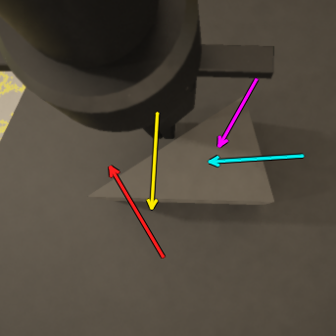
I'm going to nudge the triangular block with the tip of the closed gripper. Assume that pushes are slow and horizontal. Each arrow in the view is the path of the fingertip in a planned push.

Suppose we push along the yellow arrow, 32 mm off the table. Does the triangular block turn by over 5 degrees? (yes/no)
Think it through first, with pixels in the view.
The push goes from [157, 113] to [151, 208].
In the view, it goes mostly down.
The center of mass is at [203, 170].
The push's line passes left of the center of mass.
Pushing down, left of the center of mass, turns it counterclockwise.
Answer: yes
